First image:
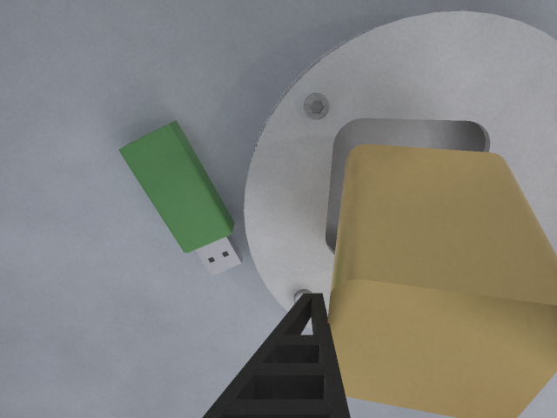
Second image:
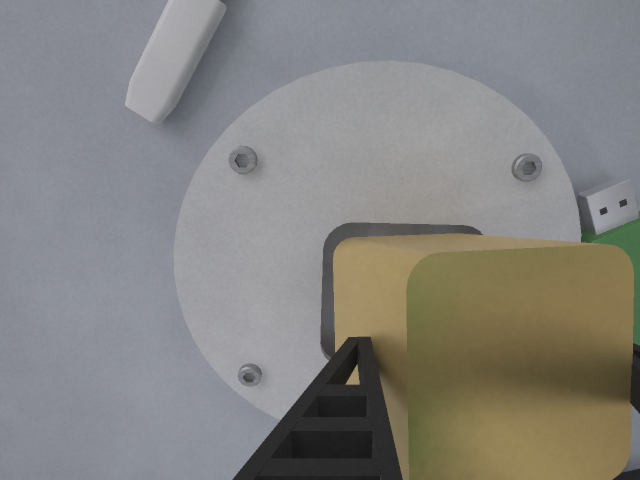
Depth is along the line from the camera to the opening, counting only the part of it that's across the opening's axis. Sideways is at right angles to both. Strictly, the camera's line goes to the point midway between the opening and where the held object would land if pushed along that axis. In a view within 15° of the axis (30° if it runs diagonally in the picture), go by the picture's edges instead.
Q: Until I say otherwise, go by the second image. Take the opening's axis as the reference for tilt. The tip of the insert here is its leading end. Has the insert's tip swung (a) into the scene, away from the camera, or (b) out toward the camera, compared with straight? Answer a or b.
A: a
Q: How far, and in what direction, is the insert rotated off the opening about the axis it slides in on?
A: 2 degrees counterclockwise
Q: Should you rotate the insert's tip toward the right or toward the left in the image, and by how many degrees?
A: Toward the right, 17°
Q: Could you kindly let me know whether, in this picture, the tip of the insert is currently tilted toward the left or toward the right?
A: The tip is tilted toward the left.
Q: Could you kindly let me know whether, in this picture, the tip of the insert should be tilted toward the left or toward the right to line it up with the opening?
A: The tip should be tilted toward the right.
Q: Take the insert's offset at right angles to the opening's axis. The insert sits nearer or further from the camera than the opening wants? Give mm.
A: Nearer, 1.2 mm.
